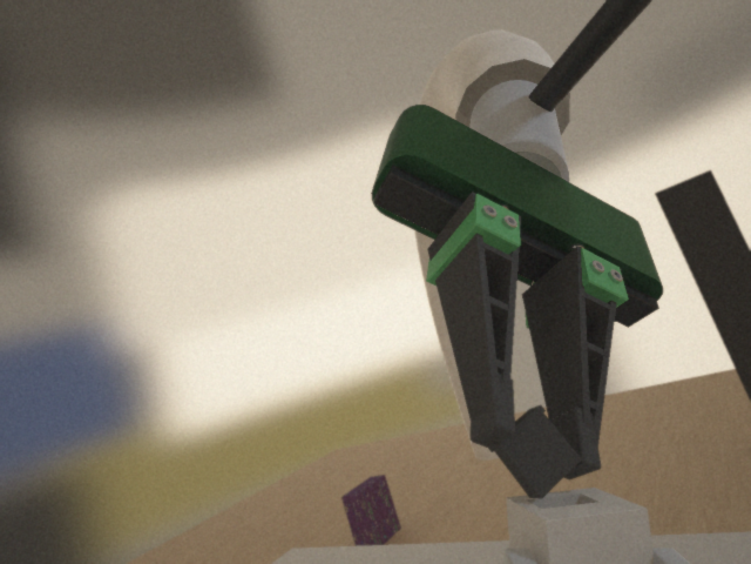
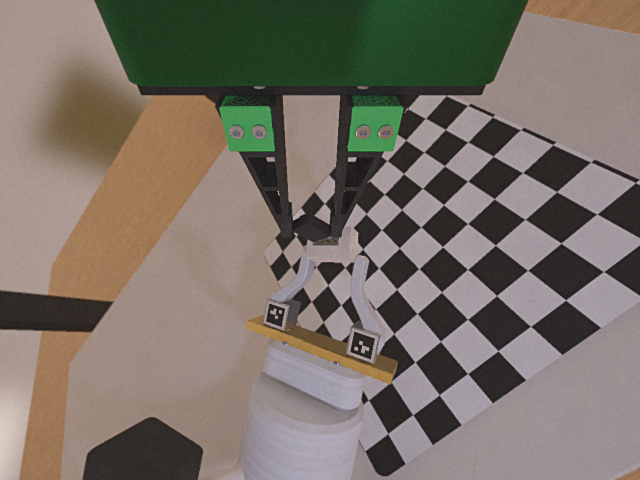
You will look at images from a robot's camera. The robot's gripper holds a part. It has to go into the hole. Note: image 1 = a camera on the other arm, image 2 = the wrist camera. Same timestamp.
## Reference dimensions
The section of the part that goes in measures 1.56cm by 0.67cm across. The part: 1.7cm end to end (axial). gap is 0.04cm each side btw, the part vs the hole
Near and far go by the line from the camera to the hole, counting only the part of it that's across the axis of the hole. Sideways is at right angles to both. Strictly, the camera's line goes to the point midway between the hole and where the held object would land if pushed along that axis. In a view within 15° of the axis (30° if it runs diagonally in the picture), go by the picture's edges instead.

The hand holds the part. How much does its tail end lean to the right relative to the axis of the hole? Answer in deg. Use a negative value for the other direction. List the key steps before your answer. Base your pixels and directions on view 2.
Leading end at (322, 234)
10 mm back along its center line: (309, 227)
If it were straight, that would be at (316, 230)
The difference has a component of 8.3 px to the left
At about 1.68 px/mm, that's 8.3 / 1.68 = 4.9 mm
Its tail end leans asin(4.9 / 10) = 29° that way, so its leading end points to the right
Answer: -29
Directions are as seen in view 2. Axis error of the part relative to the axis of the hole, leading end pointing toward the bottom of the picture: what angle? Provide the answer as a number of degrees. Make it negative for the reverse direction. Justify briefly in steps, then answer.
Leading end at (322, 234)
10 mm back along its center line: (309, 227)
If it were straight, that would be at (316, 230)
The difference has a component of 5.0 px toward the top of the picture
At about 1.74 px/mm, that's 5.0 / 1.74 = 2.9 mm
Its tail end leans asin(2.9 / 10) = 17° that way, so its leading end points toward the bottom of the picture
Answer: 17
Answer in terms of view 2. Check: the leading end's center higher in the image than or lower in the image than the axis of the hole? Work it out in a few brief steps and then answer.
Leading end at (322, 234), hole at (325, 239)
Gap along the axis ≈ 4.8 mm
Pushed straight in, it lands at (325, 236)
Its miss has a component of 2.7 px toward the top of the picture
Scale that way ≈ 1.65 px/mm
Offset = 2.7 / 1.65 = 1.6 mm
Answer: Higher
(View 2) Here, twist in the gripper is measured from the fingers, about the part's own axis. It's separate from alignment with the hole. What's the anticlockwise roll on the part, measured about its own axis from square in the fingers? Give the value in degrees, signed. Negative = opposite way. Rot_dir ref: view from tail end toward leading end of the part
-21
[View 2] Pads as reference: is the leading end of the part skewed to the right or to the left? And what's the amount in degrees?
51° right
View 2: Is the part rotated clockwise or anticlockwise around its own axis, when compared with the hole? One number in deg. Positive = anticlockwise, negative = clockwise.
0
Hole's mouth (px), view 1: (562, 500)
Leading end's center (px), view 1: (556, 479)
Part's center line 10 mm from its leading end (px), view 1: (530, 446)
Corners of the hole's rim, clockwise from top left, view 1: (525, 499), (580, 493), (599, 501), (541, 508)
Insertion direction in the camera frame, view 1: [0.04, 0.98, -0.17]
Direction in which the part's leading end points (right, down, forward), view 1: [0.59, 0.76, -0.27]
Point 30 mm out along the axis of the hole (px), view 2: (304, 225)
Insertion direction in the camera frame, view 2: [0.40, 0.24, 0.89]
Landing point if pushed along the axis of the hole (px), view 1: (558, 499)
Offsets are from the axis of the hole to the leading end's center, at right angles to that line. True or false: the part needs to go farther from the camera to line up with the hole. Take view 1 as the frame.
False
